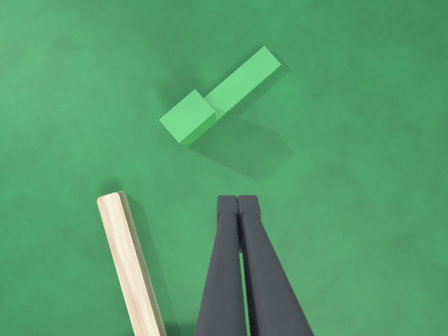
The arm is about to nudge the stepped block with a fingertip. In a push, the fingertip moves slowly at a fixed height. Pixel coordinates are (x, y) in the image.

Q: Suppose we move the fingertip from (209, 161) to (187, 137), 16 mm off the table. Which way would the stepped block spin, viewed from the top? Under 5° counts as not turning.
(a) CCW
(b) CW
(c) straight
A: b
